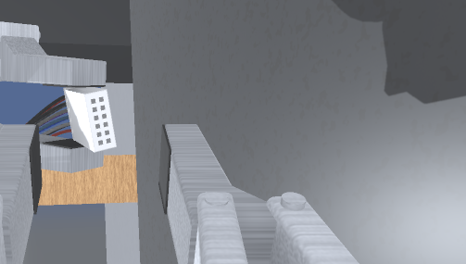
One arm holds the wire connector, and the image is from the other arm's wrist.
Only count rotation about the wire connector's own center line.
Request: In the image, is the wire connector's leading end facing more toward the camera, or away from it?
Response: toward
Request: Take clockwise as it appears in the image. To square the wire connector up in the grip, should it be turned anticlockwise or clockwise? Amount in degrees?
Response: 12° clockwise
